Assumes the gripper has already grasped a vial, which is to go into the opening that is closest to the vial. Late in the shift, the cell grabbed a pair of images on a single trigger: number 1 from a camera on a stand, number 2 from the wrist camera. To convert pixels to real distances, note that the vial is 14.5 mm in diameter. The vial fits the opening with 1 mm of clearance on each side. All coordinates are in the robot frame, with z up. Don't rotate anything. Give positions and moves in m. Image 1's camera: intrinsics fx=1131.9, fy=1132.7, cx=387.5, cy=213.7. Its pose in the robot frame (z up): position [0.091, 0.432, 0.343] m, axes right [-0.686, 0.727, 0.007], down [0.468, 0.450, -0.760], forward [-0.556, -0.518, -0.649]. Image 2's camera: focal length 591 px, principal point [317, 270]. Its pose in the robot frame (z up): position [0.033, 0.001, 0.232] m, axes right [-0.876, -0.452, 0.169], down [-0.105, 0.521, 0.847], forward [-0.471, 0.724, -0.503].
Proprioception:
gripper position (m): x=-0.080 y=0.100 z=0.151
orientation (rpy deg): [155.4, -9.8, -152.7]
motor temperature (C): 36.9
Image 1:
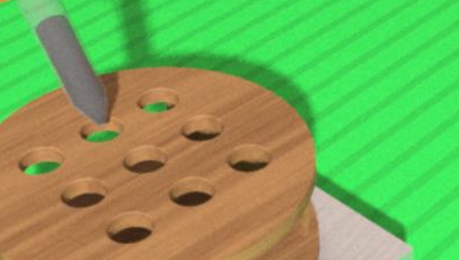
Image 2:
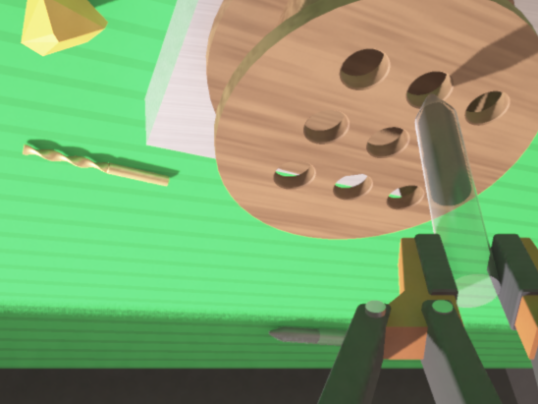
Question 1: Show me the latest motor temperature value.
36.9 C
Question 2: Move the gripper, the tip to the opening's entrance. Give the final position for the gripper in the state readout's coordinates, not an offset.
x=-0.080 y=0.099 z=0.148
